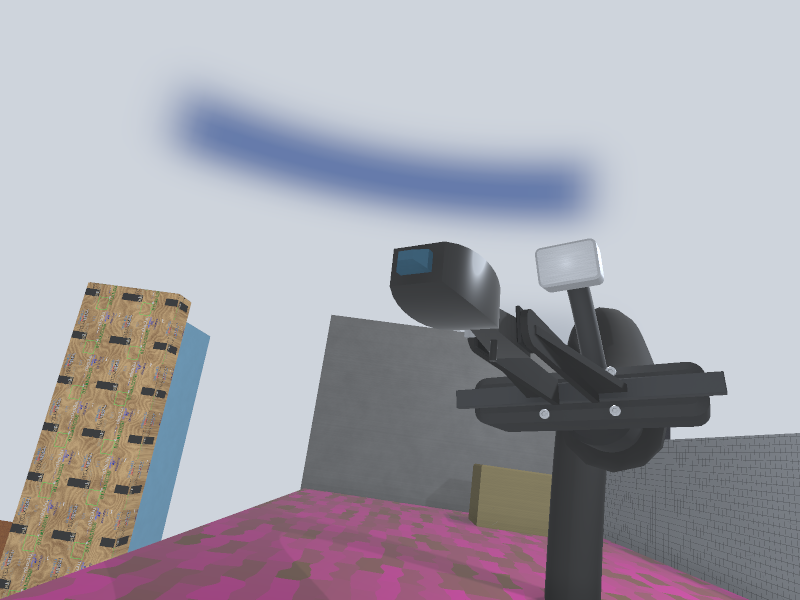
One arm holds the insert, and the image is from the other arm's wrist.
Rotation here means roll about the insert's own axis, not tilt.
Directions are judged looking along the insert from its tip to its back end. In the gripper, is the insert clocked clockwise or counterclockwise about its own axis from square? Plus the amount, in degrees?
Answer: 5 deg clockwise
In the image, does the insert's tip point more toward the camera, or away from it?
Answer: toward
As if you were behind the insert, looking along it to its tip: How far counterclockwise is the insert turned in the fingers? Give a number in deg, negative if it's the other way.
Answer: 5
